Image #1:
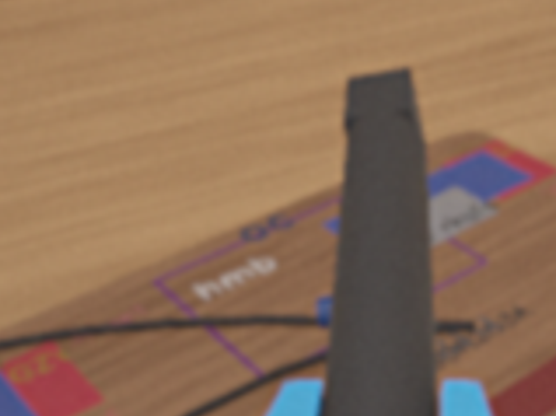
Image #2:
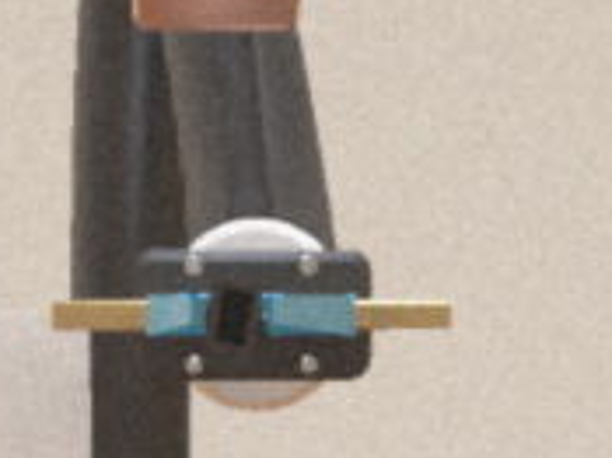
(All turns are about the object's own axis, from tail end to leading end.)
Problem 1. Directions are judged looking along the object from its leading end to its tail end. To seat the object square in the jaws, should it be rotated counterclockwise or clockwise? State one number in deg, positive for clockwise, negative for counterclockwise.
-9
